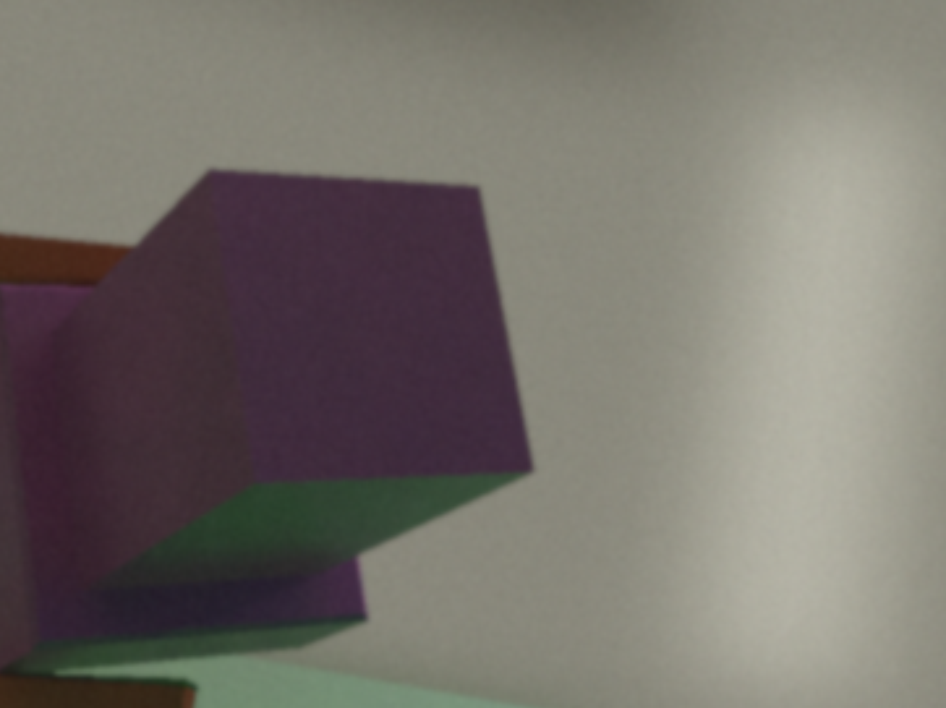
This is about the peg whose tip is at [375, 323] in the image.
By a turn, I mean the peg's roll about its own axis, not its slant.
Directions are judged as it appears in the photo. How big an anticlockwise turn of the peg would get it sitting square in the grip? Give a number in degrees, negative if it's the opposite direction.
-17.6
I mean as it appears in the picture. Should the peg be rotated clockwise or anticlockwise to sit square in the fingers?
Clockwise
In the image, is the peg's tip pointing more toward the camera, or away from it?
Toward
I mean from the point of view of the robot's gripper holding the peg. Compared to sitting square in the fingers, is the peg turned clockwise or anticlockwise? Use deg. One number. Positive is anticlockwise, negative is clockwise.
-17.6
